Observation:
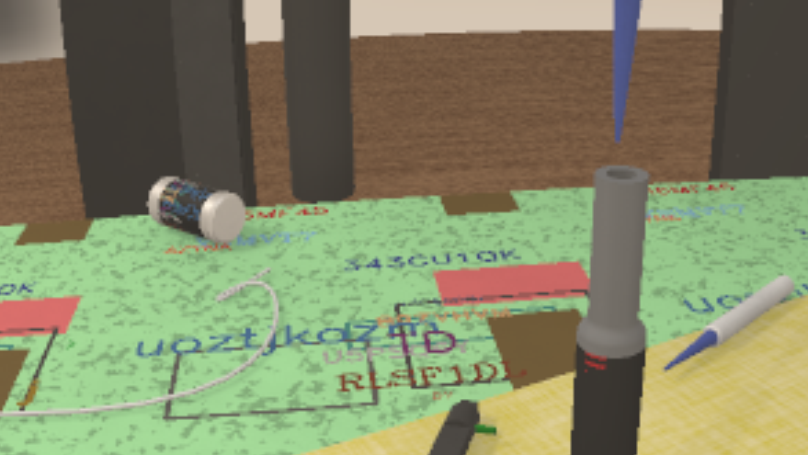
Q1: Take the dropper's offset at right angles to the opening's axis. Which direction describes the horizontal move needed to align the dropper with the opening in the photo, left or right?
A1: Right
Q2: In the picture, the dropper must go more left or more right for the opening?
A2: More right
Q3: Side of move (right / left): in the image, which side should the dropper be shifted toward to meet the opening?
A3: Right
